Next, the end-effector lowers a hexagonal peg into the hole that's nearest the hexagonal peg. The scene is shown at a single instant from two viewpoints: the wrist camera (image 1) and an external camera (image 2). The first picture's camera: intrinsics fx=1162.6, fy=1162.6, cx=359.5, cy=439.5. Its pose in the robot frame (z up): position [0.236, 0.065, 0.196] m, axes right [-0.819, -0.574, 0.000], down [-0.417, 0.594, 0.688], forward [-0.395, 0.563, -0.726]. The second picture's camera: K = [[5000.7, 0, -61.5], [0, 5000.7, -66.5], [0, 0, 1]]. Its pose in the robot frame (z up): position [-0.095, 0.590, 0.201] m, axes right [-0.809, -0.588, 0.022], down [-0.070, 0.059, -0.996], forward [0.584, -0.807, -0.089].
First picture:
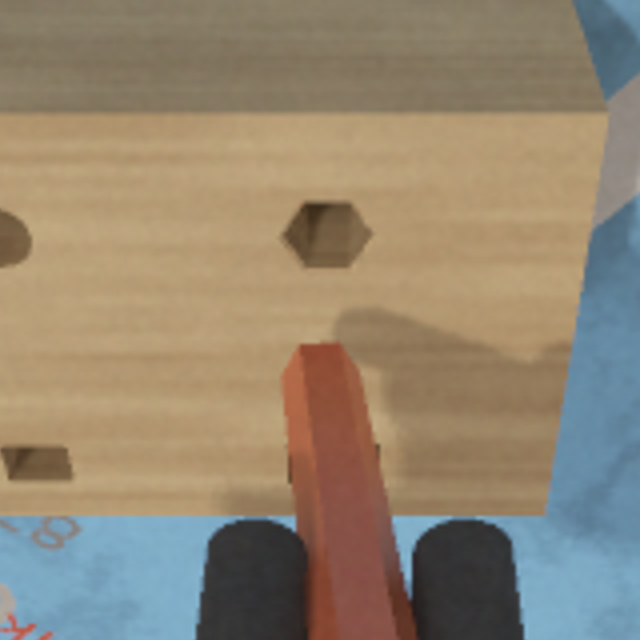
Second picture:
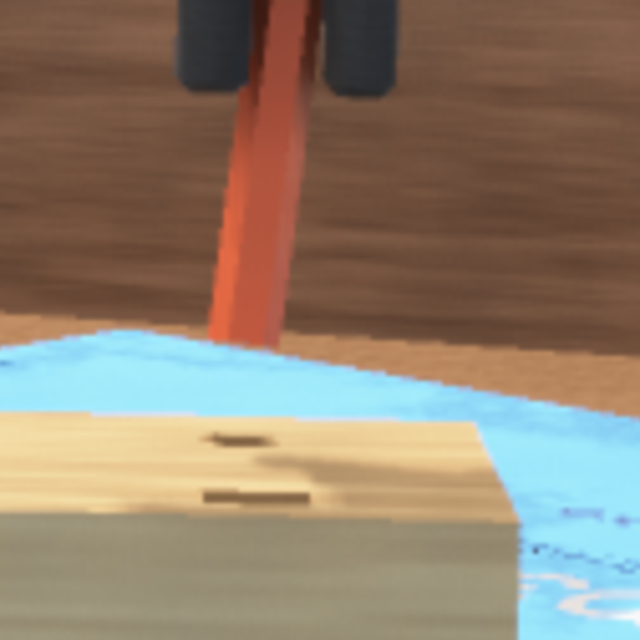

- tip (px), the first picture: [320, 373]
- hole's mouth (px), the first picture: [327, 237]
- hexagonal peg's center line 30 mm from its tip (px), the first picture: [351, 566]
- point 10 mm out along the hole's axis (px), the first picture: [325, 296]
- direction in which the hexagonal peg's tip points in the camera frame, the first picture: [-0.11, -0.55, 0.83]
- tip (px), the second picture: [243, 343]
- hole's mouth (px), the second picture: [243, 439]
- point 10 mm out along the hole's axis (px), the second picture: [245, 350]
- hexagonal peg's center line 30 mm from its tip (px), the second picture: [278, 73]
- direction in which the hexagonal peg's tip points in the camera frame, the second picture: [-0.13, 0.99, -0.08]
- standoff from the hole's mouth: 12.2 mm
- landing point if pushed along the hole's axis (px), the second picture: [240, 452]
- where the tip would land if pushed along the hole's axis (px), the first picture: [323, 300]

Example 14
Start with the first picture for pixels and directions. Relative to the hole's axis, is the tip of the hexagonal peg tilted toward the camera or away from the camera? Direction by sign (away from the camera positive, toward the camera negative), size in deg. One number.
10

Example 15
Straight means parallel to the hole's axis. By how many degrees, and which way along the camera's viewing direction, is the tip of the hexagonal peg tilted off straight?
10° away from the camera

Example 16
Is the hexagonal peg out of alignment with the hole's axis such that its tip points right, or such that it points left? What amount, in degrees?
left, 6°

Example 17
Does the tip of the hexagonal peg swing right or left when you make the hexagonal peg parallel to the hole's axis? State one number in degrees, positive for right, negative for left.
6

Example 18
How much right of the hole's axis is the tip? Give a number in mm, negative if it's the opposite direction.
-0.2

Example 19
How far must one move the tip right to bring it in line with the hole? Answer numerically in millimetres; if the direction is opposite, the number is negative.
0.2

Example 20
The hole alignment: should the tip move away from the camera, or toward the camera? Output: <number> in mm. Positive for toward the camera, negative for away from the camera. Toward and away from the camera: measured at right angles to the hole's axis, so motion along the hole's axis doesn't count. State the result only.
7.9

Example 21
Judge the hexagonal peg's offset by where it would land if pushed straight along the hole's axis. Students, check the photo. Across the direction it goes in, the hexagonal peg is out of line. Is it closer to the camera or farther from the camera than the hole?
Farther

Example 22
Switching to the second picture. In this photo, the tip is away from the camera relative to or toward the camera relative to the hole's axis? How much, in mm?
toward, 7.9 mm
